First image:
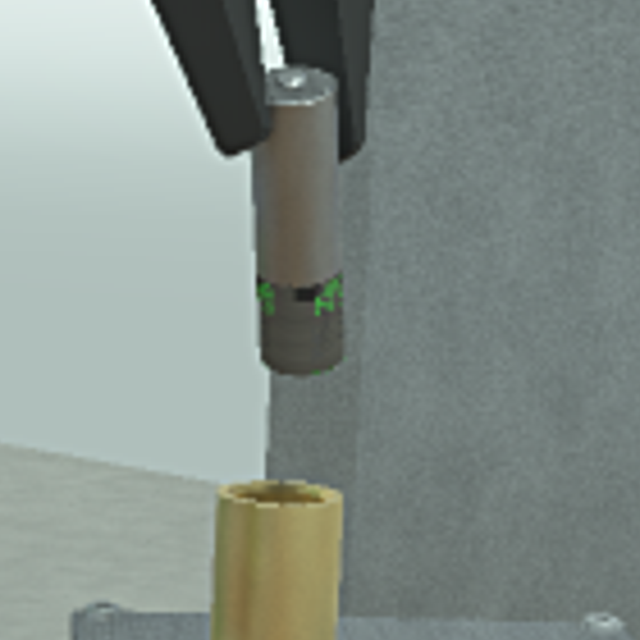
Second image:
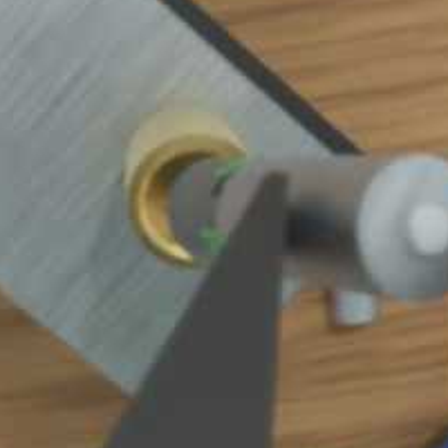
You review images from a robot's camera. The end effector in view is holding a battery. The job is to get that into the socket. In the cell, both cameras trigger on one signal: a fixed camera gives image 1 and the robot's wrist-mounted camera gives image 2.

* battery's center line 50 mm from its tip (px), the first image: (291, 83)
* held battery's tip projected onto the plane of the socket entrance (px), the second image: (201, 175)

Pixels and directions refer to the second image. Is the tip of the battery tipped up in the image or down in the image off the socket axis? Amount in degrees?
down, 10 deg

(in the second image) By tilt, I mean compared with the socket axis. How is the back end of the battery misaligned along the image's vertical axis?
Tilted up
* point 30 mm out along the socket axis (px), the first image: (289, 318)

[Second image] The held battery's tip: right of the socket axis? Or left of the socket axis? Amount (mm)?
right, 0.8 mm
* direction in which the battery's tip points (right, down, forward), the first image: [0.04, 0.85, 0.52]
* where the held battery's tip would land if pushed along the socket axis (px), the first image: (295, 498)
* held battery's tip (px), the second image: (215, 210)
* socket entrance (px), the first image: (280, 493)
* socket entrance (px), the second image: (196, 202)

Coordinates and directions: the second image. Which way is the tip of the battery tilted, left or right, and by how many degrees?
Left, 18 degrees

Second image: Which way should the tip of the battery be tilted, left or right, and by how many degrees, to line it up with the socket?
Right, 18 degrees
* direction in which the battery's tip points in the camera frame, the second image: [-0.40, 0.09, 0.91]
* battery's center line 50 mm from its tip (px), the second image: (424, 229)

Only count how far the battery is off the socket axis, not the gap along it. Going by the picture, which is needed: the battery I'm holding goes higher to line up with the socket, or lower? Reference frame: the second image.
lower
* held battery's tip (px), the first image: (302, 356)
